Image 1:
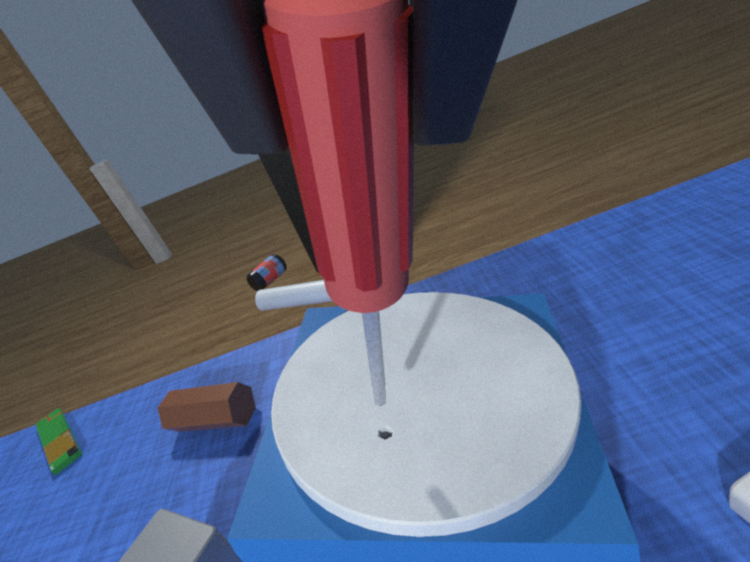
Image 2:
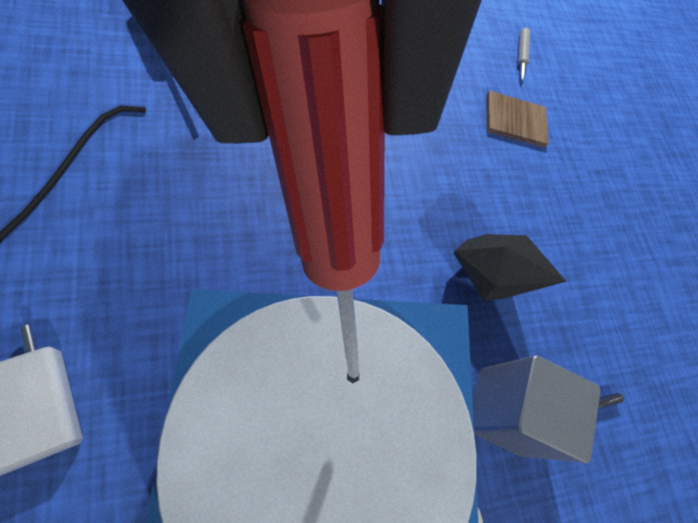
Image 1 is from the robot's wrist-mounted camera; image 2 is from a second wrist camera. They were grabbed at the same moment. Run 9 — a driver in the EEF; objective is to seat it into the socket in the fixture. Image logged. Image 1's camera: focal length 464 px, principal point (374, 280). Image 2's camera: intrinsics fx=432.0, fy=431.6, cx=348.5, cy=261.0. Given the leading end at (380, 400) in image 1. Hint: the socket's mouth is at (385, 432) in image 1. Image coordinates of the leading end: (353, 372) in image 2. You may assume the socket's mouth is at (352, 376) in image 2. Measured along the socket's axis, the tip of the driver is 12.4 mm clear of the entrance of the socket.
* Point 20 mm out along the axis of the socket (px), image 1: (375, 382)
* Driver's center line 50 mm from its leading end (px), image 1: (367, 283)
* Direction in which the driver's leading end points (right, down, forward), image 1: [0.06, 0.63, 0.77]
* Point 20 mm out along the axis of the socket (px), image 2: (355, 367)
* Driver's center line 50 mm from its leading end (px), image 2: (341, 263)
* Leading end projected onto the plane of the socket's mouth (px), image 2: (352, 377)
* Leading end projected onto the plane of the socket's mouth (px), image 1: (386, 431)
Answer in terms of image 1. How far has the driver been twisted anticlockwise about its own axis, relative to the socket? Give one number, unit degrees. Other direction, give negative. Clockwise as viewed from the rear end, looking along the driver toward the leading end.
3
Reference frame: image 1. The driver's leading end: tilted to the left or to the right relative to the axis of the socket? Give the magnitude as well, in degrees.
Left, 2 degrees
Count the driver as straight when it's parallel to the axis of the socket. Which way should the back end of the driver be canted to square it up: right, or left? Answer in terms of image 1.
It should be canted left.
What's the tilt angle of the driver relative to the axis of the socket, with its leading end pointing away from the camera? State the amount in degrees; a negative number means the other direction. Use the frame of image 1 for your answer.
18
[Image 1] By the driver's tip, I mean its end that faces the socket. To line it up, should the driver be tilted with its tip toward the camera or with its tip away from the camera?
Tilt it 18° with its tip toward the camera.
